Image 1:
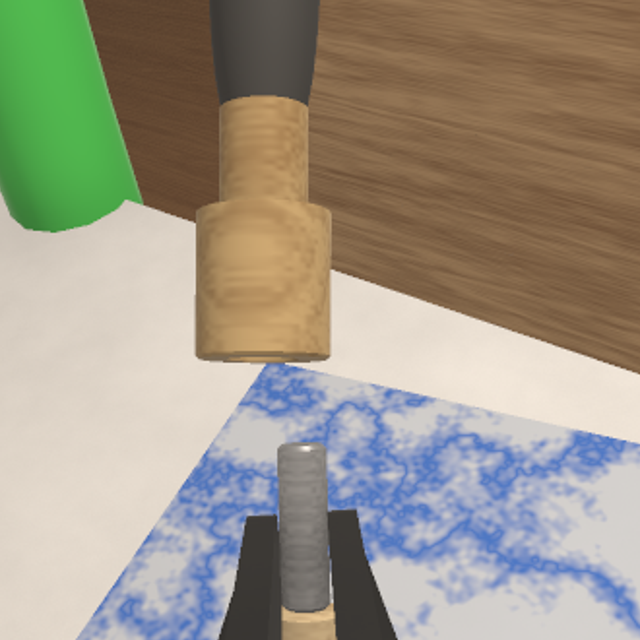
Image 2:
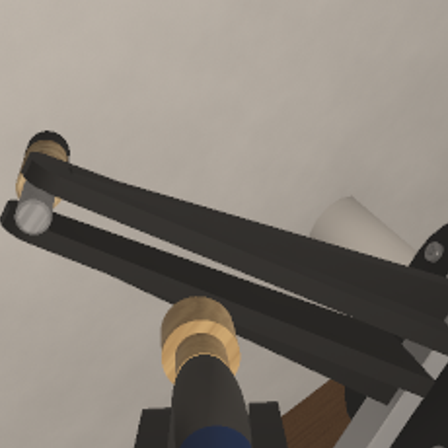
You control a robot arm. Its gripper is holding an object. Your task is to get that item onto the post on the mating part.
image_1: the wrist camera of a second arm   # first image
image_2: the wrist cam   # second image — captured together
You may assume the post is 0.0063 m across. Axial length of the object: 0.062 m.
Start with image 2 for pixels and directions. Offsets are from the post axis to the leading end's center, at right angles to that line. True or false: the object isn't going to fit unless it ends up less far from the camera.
True
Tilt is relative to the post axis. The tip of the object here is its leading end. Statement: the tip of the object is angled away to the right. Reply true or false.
true
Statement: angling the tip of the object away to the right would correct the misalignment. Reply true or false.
false
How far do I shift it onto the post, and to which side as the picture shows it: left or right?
27.2 mm to the left
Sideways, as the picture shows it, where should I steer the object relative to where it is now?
Further left
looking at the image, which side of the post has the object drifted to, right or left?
right
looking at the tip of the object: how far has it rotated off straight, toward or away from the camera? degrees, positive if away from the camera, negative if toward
+3.5°
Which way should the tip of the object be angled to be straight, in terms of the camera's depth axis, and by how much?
Toward the camera, 3.5°
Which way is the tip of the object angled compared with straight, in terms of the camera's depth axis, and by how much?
Away from the camera, 3.5°
